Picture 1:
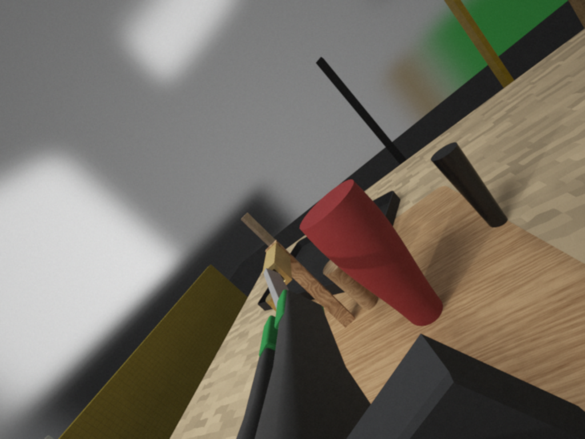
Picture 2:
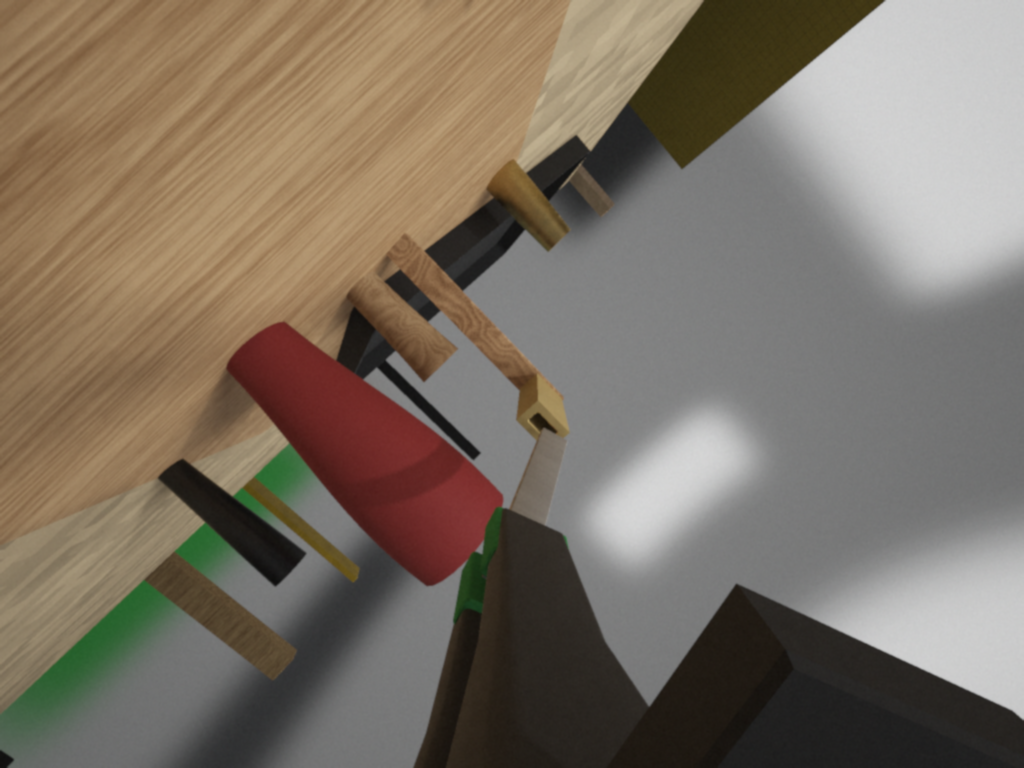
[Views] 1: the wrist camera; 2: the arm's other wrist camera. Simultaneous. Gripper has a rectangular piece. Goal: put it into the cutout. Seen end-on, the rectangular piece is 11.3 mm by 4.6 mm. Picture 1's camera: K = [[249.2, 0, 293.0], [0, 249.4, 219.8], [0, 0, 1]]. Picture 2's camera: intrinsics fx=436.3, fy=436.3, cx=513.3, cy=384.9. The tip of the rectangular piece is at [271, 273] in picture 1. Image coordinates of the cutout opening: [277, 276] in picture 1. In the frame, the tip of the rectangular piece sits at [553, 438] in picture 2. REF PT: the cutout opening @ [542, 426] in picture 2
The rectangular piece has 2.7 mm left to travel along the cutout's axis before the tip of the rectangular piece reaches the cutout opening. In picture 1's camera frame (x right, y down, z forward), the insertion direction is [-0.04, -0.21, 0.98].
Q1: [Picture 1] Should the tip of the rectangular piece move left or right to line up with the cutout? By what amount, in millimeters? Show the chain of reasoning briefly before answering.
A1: Tip at [271, 273], cutout at [277, 276]
Gap along the axis ≈ 2.7 mm
Pushed straight in, it lands at [271, 271]
Its miss has a component of 6.0 px left
Scale that way ≈ 1.35 px/mm
Offset = 6.0 / 1.35 = 4.4 mm
Answer: right, 4.4 mm
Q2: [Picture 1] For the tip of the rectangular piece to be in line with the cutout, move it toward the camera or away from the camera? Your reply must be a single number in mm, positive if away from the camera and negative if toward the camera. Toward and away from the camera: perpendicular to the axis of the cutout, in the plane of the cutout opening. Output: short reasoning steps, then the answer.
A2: Picture 1: tip at [271, 273], cutout at [277, 276]
Picture 2: tip at [553, 438], cutout at [542, 426]
Let g be the gap along the axis, d the offset away from picture 1's camera, and s the offset to the right in picture 1
s ≈ -4.5 mm
In picture 1 it looks -2.3 mm out along the axis: 0.42 g + 0.91 d + 0.03 s = -2.3
In picture 2 it looks 5.0 mm out along the axis: 0.34 g - 0.93 d - 0.15 s = 5.0
Solving: g = 2.7 mm, d = -3.6 mm
Answer: +3.6
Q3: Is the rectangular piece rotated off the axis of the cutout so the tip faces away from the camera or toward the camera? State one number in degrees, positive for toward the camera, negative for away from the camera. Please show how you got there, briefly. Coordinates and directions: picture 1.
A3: Tip at [271, 273]
30 mm back along its center line: [278, 288]
If it were straight, that would be at [269, 293]
The difference has a component of 5.0 px toward the camera
At about 1.5 px/mm, that's 5.0 / 1.5 = 3.3 mm
Its back end leans asin(3.3 / 30) = 6° that way, so its tip points away from the camera
Answer: -6
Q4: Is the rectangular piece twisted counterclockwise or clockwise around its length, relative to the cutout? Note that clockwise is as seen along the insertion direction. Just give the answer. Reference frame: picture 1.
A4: counterclockwise
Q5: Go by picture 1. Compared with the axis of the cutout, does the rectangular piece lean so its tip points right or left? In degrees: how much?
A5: left, 10°
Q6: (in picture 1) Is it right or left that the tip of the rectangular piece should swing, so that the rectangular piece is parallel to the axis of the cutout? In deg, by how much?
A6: right, 10°
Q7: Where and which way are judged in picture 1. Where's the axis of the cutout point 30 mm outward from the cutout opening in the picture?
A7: [276, 297]
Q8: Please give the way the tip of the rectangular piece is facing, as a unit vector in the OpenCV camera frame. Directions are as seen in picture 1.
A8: [-0.23, -0.11, 0.97]
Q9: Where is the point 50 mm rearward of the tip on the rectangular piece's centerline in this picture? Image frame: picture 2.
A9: [528, 511]
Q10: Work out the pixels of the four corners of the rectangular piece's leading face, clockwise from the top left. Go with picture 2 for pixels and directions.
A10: [543, 427], [567, 440], [562, 449], [538, 435]
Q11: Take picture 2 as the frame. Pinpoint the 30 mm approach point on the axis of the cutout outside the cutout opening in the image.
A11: [544, 455]
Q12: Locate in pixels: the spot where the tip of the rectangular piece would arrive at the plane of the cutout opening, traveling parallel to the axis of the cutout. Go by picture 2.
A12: [552, 435]
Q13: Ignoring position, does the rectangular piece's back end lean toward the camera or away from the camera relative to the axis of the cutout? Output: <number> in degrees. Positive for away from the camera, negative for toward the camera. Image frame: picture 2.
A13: +4
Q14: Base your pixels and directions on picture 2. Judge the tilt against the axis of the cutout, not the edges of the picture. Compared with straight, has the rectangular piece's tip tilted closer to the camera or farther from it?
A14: Closer to the camera.
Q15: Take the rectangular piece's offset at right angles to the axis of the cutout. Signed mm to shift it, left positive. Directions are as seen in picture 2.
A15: 3.7 mm
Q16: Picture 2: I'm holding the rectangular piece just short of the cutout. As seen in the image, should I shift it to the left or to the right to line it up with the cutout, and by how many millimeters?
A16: To the left, 3.7 mm
